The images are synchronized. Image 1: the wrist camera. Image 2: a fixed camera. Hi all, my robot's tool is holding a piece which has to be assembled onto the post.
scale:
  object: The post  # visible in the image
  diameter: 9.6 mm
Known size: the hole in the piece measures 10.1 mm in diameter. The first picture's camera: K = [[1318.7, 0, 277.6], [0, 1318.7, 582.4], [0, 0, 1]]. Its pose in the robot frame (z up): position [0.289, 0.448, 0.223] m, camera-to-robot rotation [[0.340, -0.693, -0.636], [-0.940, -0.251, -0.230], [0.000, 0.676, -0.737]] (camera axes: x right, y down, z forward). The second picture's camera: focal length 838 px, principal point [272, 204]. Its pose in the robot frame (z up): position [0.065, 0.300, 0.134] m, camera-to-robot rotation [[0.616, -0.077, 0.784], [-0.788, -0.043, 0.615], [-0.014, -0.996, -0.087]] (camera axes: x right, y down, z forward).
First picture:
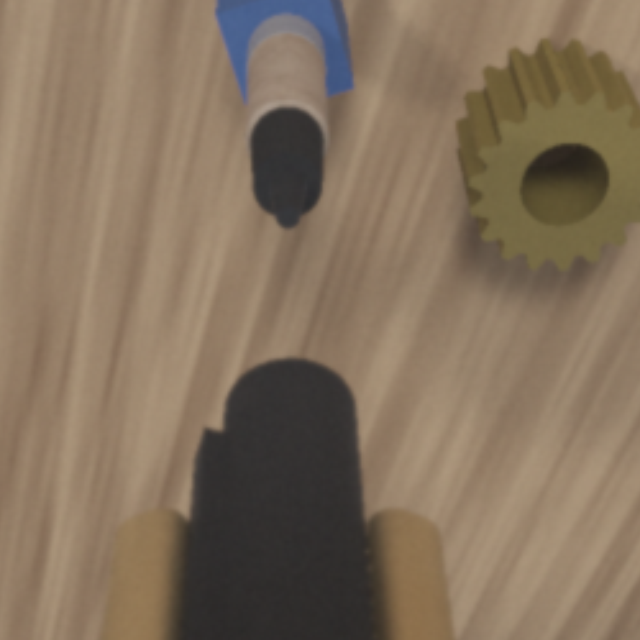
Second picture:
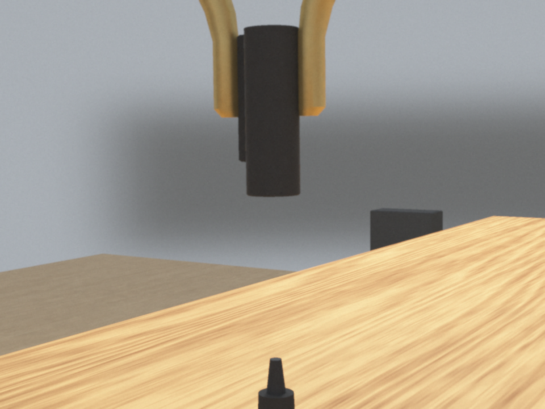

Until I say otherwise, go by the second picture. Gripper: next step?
It's lined up and straight, so guide it straight on.
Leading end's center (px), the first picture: [290, 412]
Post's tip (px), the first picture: [287, 217]
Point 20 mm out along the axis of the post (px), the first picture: [289, 306]
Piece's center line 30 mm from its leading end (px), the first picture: [292, 633]
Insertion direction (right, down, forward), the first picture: [0.00, -0.68, 0.74]
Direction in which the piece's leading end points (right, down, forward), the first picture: [0.00, -0.68, 0.74]
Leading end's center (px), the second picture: [273, 194]
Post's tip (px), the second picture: [275, 358]
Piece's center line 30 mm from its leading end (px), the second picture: [271, 66]
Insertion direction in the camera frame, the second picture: [0.01, 1.00, 0.09]
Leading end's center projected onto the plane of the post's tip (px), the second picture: [275, 358]
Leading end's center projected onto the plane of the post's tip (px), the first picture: [287, 217]
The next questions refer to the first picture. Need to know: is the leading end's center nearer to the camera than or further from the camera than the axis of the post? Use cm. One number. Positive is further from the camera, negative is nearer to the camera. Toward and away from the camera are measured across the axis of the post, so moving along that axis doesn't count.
0.00
